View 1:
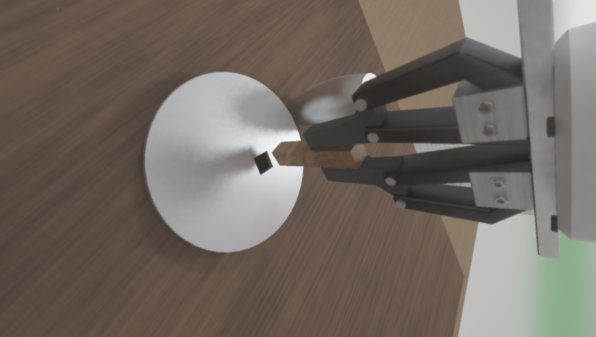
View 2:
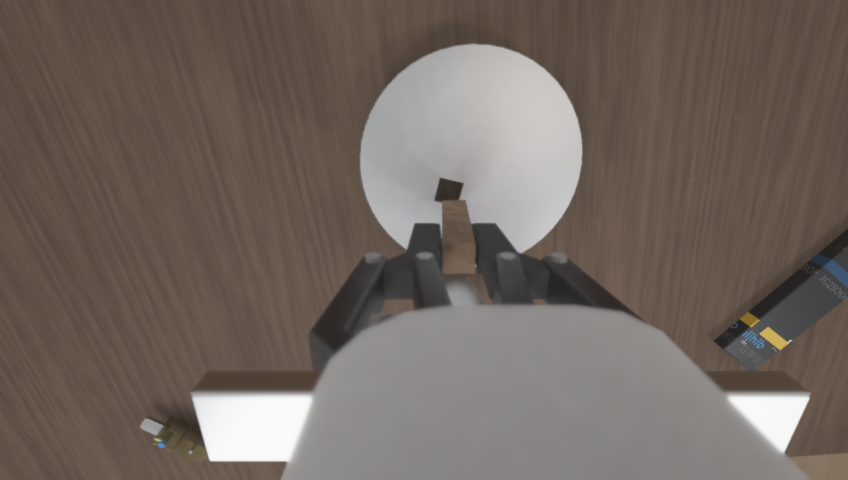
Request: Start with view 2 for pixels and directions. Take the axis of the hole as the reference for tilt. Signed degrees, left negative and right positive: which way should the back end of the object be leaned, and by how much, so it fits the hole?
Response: +2°
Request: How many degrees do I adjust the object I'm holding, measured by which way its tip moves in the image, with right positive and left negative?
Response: -2°
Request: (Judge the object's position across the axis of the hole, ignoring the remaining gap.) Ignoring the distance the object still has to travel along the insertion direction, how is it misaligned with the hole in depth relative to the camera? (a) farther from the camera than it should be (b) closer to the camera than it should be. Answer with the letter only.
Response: a
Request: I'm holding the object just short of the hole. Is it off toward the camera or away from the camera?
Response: It's off away from the camera.
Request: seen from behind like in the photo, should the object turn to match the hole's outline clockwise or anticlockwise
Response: clockwise
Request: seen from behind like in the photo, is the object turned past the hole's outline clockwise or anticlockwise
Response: anticlockwise
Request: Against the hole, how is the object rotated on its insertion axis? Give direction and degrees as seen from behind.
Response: Anticlockwise 15°
